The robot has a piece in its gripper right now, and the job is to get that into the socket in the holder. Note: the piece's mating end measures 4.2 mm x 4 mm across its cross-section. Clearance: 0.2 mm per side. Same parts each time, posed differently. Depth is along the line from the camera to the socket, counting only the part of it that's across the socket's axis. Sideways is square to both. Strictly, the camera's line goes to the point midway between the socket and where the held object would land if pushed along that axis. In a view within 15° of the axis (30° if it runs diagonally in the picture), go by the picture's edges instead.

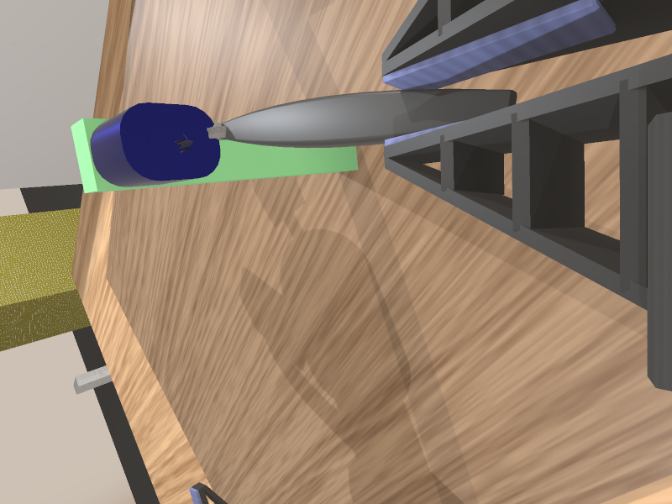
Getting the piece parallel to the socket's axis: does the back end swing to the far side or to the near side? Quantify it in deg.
4.8° to the far side
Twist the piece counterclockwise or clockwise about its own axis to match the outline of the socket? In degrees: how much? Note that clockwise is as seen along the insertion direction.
9.8° counterclockwise
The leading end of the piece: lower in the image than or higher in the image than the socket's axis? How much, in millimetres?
1 mm higher
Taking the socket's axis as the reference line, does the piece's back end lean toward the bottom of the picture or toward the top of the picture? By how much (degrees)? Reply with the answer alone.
5.5° down

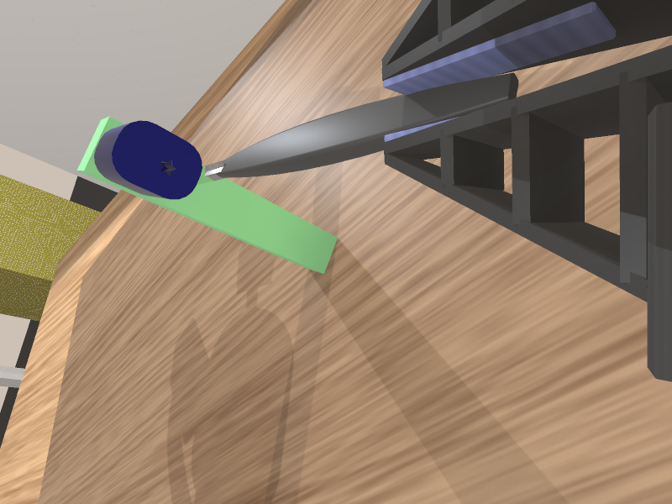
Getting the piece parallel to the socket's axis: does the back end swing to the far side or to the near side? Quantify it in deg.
3.7° to the near side
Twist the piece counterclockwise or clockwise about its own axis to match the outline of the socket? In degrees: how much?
1.6° counterclockwise
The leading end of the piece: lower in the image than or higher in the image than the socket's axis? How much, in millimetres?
2 mm lower
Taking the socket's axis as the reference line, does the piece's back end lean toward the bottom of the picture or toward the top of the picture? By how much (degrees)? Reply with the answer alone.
7.6° up

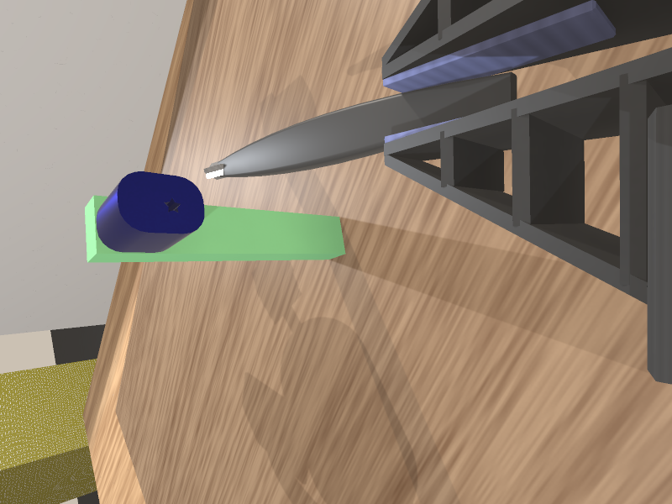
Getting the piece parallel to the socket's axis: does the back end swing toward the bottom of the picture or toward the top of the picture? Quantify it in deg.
13.9° up
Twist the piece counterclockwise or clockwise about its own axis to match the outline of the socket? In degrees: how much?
3.4° clockwise
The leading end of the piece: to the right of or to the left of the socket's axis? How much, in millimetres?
2 mm left
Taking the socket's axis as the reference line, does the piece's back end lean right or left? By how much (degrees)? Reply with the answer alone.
3.8° right

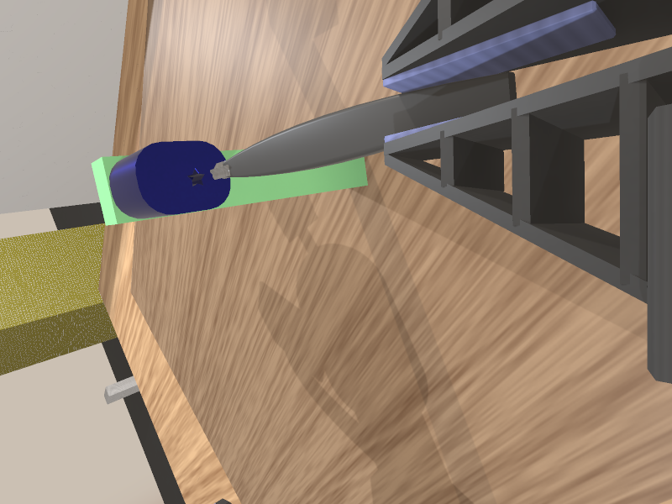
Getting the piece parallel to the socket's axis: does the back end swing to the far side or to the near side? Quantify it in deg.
0.4° to the far side
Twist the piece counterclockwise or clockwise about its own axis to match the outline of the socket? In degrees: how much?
0.0°
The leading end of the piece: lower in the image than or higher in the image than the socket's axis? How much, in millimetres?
0 mm
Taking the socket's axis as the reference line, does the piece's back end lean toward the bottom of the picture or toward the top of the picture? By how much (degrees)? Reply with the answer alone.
0.2° up

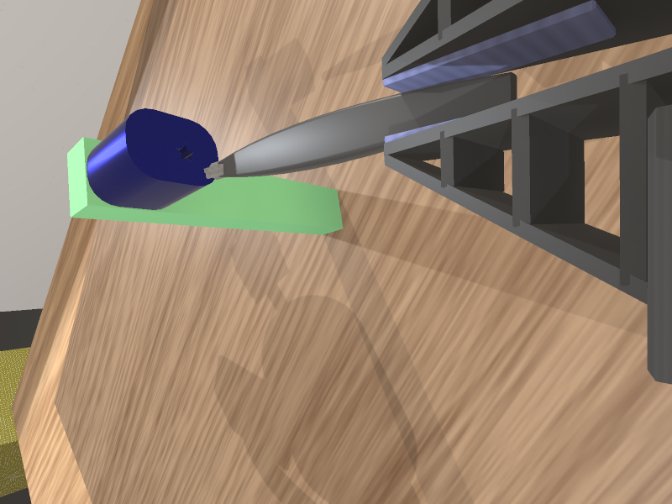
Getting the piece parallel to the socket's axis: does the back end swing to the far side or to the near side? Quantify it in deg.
12.7° to the far side
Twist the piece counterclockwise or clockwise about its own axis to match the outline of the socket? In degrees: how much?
3.2° clockwise
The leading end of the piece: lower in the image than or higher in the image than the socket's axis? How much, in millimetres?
7 mm lower
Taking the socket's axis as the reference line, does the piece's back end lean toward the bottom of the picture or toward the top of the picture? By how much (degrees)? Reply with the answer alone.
5.8° down

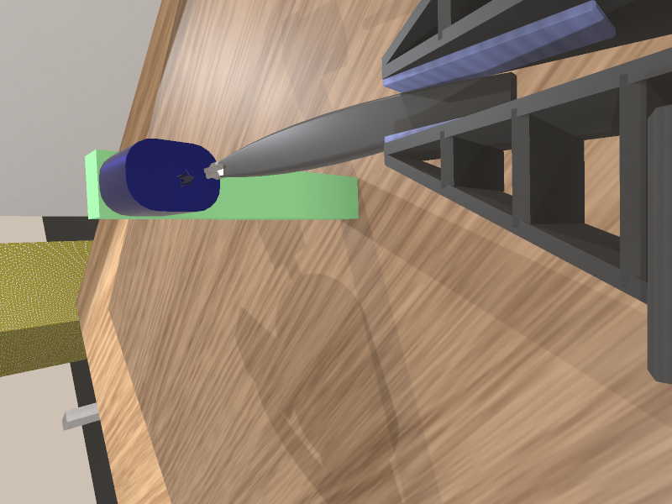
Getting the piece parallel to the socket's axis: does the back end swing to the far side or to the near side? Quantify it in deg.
0.0°
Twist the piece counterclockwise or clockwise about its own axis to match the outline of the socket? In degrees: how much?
0.0°
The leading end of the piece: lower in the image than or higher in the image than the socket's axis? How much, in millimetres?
0 mm
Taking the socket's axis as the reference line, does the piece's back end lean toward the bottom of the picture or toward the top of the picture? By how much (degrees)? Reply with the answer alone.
0.0°

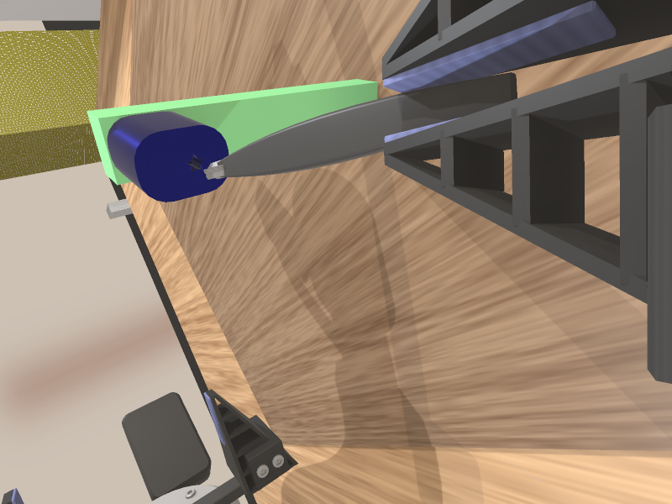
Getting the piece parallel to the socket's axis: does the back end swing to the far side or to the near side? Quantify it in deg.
8.7° to the far side
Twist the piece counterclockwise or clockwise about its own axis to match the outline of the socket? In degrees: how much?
10.7° counterclockwise
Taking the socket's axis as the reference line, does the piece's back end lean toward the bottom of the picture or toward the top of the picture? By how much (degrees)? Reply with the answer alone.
20.0° up

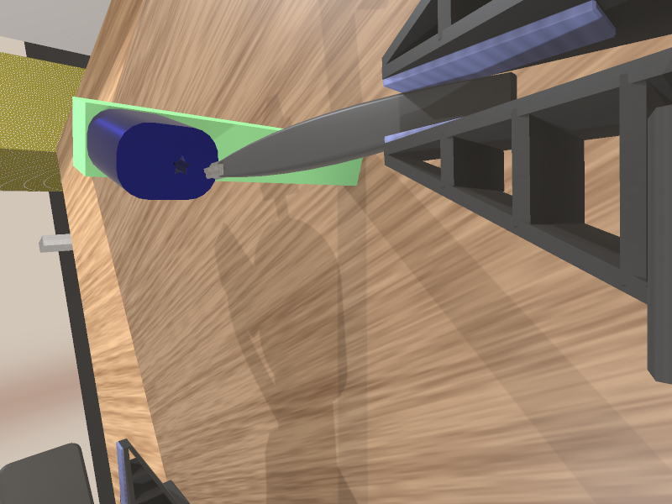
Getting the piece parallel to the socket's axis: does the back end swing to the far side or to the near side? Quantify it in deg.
9.1° to the far side
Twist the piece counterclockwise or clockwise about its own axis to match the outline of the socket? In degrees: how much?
2.0° counterclockwise
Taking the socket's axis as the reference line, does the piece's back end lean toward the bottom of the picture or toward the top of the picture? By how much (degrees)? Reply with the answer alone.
18.6° up
